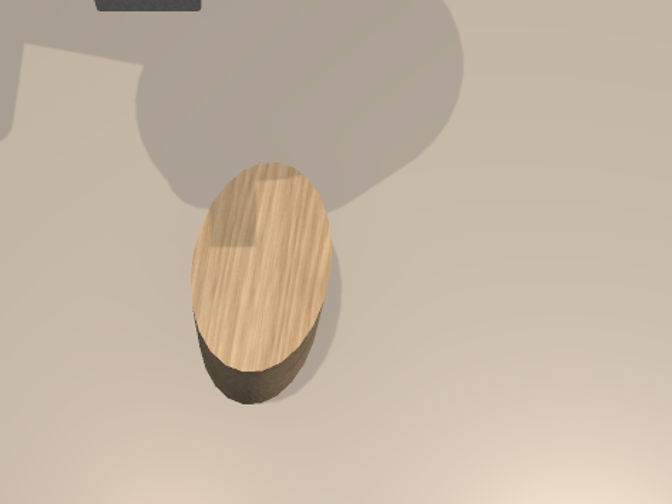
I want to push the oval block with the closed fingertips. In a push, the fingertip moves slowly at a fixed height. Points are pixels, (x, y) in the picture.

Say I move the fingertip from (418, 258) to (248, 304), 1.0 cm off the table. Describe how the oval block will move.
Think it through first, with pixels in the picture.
In the picture, it goes mostly left.
The center of mass is at (260, 286). Projected to the push's height, it's at (260, 298).
The push's line passes through the center of mass.
Pushing left, through the center of mass, slides it with almost no turn.
Answer: It slides along with almost no turn.
